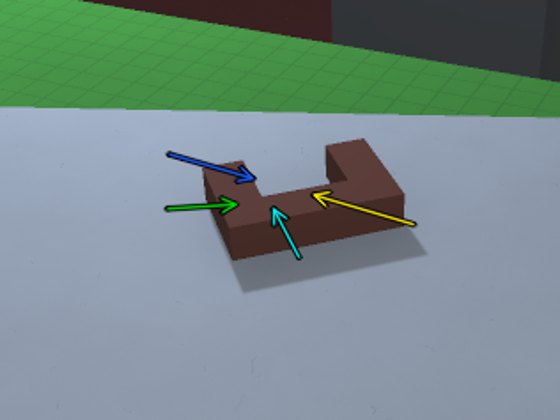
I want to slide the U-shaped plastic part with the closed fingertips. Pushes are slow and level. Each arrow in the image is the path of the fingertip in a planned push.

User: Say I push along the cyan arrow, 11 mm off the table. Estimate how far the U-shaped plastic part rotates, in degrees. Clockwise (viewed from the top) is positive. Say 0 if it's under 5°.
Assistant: 20
